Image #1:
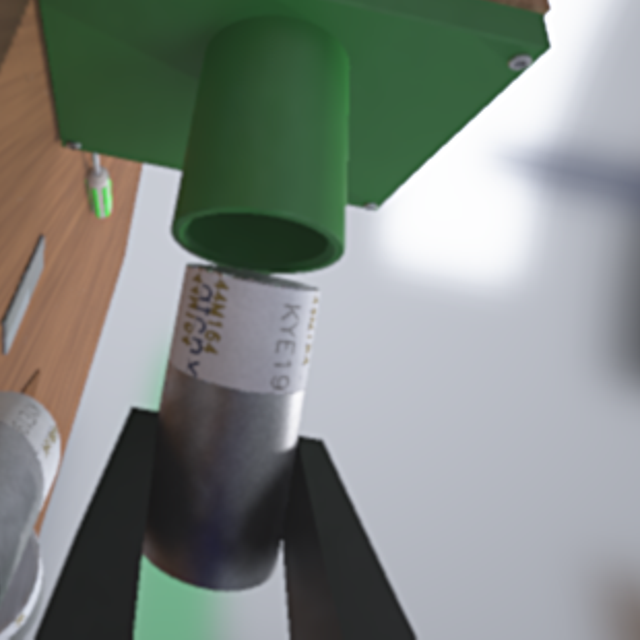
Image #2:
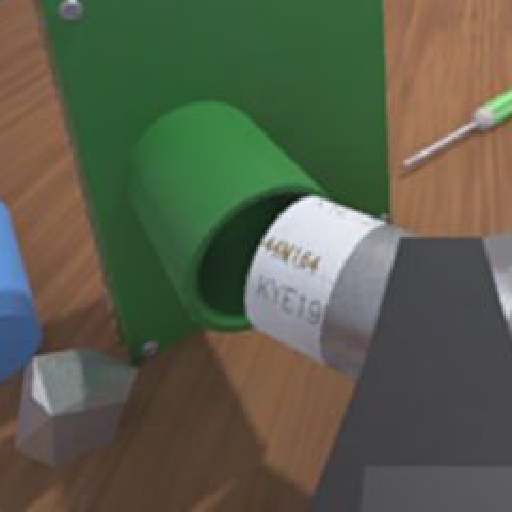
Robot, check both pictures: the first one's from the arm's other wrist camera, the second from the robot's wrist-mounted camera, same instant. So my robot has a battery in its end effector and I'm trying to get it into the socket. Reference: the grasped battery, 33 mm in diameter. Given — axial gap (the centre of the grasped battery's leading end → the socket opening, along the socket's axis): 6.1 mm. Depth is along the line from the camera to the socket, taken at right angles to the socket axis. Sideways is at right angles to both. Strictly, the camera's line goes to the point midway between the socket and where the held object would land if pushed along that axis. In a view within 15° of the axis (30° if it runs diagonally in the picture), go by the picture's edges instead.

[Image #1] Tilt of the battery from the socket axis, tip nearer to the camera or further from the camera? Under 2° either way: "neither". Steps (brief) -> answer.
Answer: If it were straight, the battery would be seen about 72° from end-on
It's seen about 94° from end-on
Its back end leans 94 - 72 = 22° further from the camera, so its tip points nearer to the camera
=> nearer
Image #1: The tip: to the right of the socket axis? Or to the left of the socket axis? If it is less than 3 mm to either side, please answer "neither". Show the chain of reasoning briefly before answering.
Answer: Tip at [252, 275], socket at [255, 245]
Gap along the axis ≈ 6.1 mm
Pushed straight in, it lands at [255, 251]
Its miss has a component of 0.1 px to the left
Scale that way ≈ 4.07 px/mm
Offset = 0.1 / 4.07 = 0.0 mm
=> neither
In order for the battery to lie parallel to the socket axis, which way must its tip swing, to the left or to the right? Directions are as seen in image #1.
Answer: left
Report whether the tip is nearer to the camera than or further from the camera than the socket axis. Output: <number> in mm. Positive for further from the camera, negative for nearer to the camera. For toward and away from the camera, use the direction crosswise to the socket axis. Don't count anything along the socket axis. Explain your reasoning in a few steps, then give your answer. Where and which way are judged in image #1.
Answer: Image #1: tip at [252, 275], socket at [255, 245]
Image #2: tip at [292, 261], socket at [267, 258]
Let g be the gap along the axis, d the offset away from image #1's camera, and s the offset to the right in image #1
s ≈ 0.0 mm
In image #1 it looks 7.2 mm out along the axis: 0.93 g + 0.36 d = 7.2
In image #2 it looks 4.1 mm across the axis (right is positive): 0.99 d + 0.17 s = 4.1
Solving: g = 6.1 mm, d = 4.1 mm
=> 4.1
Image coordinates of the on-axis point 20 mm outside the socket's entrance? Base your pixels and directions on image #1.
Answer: [246, 329]
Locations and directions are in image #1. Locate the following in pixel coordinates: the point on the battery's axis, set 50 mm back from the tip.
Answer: [214, 493]
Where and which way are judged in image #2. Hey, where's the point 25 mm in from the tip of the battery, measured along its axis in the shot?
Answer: [373, 297]
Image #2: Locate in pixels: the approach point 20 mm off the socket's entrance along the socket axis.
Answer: [304, 306]
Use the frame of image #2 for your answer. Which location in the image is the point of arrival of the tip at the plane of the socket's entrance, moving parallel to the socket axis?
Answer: [282, 248]
